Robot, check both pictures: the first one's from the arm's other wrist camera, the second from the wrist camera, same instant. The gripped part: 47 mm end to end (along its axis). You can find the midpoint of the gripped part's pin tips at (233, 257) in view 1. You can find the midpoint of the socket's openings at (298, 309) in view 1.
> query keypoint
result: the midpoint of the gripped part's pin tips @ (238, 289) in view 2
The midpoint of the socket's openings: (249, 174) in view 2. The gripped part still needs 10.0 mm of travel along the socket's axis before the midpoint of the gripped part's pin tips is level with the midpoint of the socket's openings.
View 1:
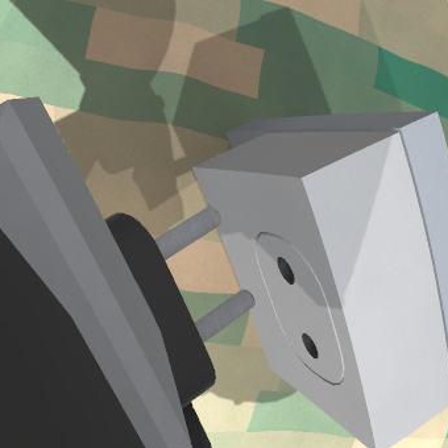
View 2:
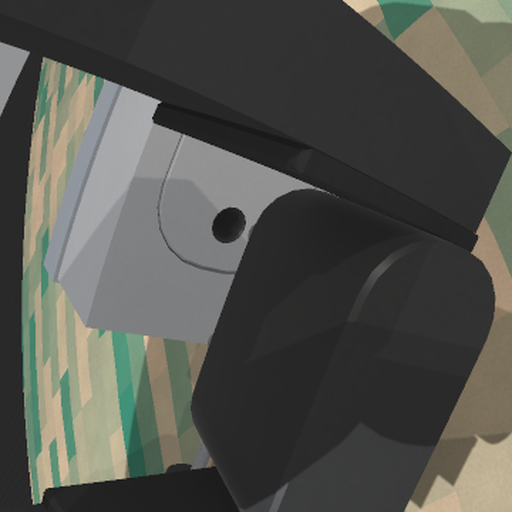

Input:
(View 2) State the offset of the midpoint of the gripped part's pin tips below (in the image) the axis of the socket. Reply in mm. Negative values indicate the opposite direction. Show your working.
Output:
Tip at (238, 289), socket at (249, 174)
Gap along the axis ≈ 10.0 mm
Pushed straight in, it lands at (213, 268)
Its miss has a component of 99.2 px down in the image
Scale that way ≈ 5.85 px/mm
Offset = 99.2 / 5.85 = 17.0 mm
=> 17.0

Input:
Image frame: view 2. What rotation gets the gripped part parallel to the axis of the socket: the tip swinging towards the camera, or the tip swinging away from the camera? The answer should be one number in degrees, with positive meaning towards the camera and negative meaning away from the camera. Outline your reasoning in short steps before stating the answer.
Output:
If it were straight, the gripped part would be seen about 36° from end-on
It's seen about 25° from end-on
Its tail end leans 36 - 25 = 11° towards the camera, so its tip points away from the camera
=> 11

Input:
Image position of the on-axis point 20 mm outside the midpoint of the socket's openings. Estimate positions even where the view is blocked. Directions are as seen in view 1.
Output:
(220, 352)

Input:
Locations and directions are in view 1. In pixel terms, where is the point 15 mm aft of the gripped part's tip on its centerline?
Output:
(175, 295)

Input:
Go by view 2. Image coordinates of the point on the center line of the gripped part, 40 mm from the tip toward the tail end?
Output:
(349, 398)

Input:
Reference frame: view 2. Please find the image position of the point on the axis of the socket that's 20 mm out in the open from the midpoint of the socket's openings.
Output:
(313, 204)

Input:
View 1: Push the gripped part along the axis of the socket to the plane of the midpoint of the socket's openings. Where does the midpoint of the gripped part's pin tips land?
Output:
(273, 236)

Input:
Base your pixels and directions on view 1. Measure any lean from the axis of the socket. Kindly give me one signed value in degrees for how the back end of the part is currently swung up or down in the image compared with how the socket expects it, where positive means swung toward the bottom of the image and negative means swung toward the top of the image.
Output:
+6°

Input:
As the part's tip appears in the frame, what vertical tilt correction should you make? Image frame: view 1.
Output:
Tip tilted down

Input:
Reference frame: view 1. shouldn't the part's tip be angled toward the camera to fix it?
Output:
yes
